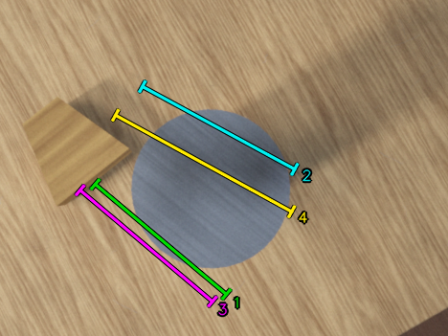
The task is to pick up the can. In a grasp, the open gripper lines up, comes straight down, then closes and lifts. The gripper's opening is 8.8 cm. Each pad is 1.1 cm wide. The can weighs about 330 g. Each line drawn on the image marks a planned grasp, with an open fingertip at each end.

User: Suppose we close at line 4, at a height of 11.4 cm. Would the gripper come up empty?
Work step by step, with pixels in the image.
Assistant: Open fingertips: (115, 115) and (291, 211)
Way in: clear.
The fingers overlap it by 0.8 cm from their tips.
Width at the pads: 6.6 cm
Once gripped, the pads press on it about 5° from head-on.
Weight: about 330 g
Center of mass: (198, 188), 0.8 cm horizontally from the middle of where it's gripped
The pads can hold that.
Answer: No.
